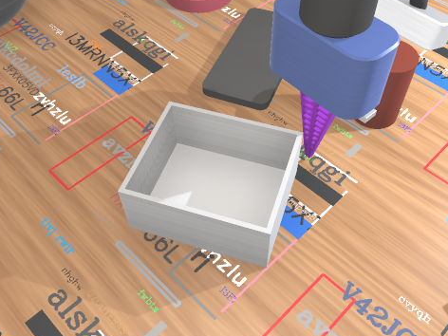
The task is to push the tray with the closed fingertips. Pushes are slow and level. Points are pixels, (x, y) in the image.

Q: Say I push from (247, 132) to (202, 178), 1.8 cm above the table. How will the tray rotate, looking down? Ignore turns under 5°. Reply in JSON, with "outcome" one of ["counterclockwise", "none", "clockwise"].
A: {"outcome": "counterclockwise"}
